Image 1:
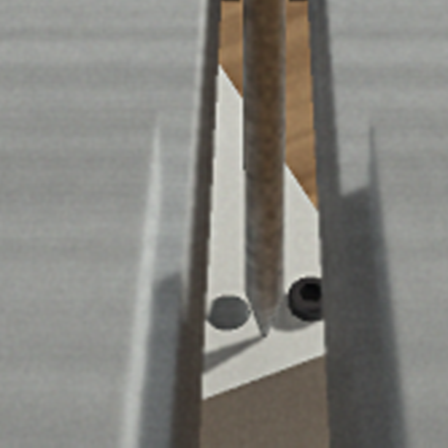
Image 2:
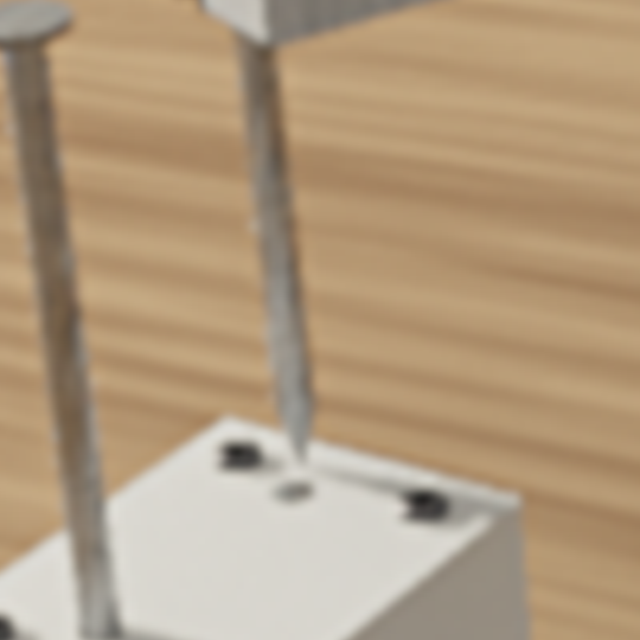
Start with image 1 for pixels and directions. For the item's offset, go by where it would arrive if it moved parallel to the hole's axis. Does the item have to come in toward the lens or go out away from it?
out

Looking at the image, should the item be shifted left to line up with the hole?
Yes
